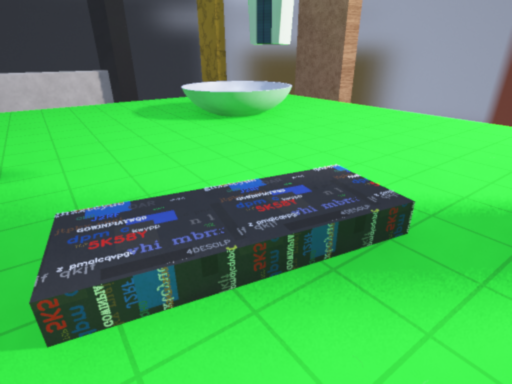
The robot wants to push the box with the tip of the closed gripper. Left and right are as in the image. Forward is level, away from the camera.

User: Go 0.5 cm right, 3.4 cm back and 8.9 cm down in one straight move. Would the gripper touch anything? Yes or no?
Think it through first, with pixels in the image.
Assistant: Path of the gripper's tip: [270, 44] to [277, 180]
Height above the table: 10.3 cm to 1.4 cm
After 8.8 cm, a finger hits the box at [274, 175].
Answer: Yes
